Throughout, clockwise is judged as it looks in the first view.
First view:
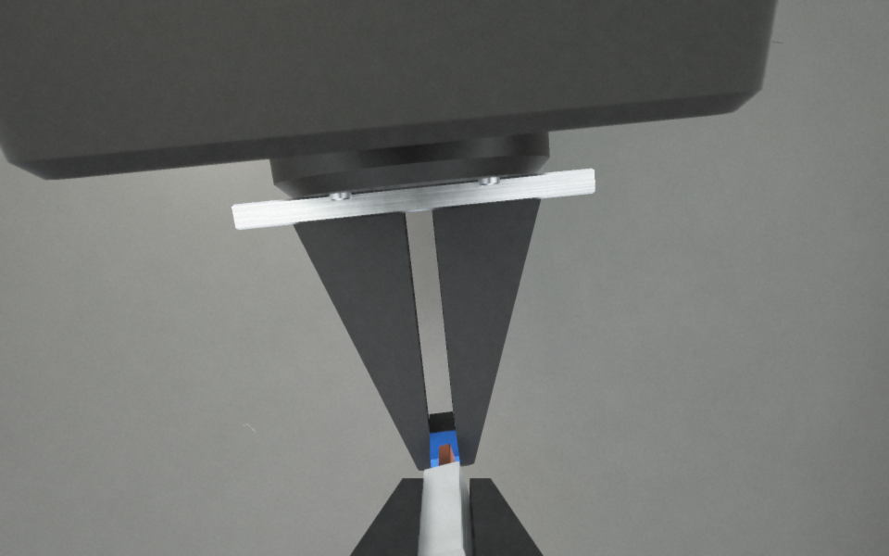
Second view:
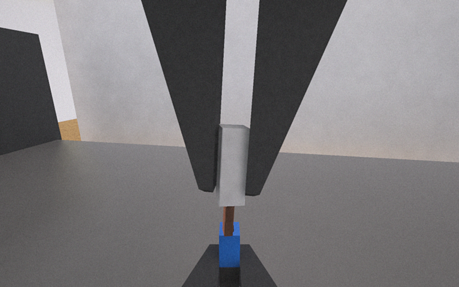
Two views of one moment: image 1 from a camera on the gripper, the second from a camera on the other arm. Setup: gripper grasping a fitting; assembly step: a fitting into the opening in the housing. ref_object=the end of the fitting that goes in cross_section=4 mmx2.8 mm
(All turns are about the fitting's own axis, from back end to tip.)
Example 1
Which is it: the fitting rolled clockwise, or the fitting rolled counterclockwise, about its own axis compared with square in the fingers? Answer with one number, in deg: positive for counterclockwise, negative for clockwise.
16
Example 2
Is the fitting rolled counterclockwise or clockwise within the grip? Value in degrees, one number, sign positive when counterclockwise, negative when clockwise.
16
